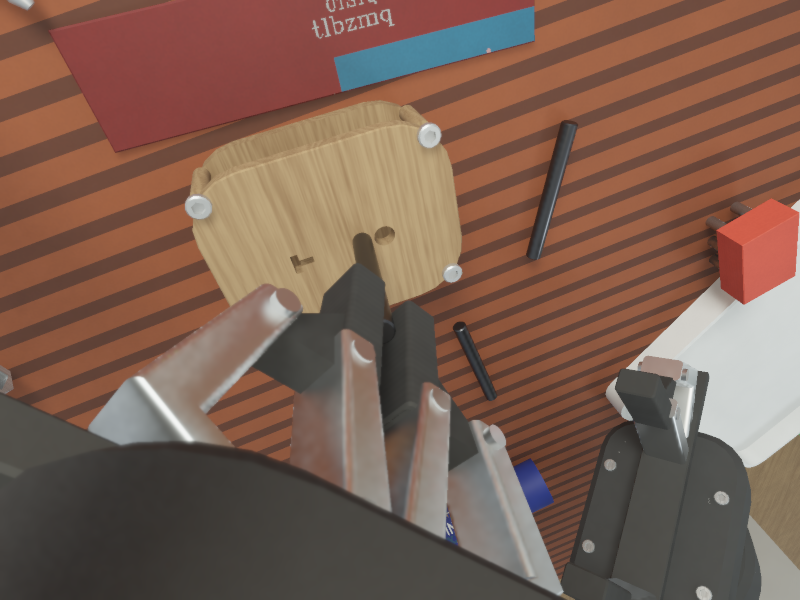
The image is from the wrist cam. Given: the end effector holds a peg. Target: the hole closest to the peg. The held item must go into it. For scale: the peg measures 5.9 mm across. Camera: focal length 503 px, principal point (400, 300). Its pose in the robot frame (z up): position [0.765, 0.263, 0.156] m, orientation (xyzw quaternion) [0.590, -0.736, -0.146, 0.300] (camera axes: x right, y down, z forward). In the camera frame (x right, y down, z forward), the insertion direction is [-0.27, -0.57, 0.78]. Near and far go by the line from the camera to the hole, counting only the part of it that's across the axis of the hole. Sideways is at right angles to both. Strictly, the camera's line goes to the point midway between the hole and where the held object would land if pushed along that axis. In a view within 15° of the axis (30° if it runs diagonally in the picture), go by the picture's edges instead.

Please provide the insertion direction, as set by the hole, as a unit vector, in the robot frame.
[0.00, 0.00, -1.00]
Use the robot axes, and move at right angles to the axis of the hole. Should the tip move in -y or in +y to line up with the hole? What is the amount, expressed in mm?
7 mm -y
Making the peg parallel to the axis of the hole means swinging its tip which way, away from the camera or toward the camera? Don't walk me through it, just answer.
toward
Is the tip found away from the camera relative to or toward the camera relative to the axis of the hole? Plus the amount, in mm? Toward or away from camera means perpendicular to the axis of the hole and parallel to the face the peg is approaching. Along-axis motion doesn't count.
3 mm toward
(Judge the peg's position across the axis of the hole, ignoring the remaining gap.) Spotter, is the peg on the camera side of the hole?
Yes
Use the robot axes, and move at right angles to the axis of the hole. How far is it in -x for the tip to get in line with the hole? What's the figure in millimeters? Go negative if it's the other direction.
1
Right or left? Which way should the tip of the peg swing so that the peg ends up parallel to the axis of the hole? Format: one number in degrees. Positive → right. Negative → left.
-4
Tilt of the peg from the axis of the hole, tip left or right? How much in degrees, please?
4° right
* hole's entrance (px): (384, 235)
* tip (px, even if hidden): (362, 241)
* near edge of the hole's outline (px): (380, 227)
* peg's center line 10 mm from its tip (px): (364, 254)
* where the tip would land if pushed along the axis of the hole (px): (360, 238)
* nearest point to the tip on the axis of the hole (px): (386, 238)
